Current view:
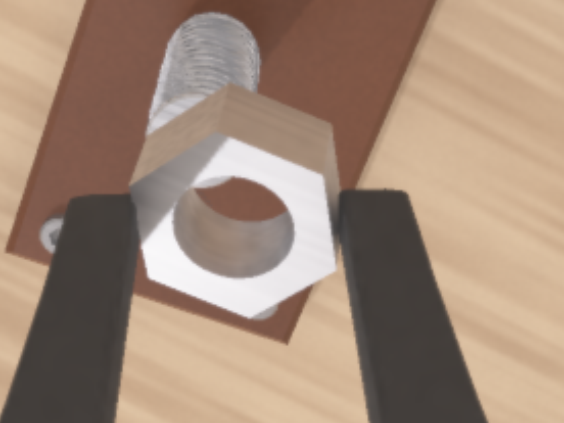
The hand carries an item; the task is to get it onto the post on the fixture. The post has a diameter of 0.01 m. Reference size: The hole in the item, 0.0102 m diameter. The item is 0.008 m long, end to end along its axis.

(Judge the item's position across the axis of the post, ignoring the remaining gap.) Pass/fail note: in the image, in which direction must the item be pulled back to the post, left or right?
Left

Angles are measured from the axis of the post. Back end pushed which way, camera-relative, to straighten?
Toward the camera.

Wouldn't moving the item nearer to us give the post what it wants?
No

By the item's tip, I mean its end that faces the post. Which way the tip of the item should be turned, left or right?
It should be turned to the left.

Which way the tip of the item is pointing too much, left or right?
It points too much to the right.

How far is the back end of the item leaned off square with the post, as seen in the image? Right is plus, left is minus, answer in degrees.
-4°
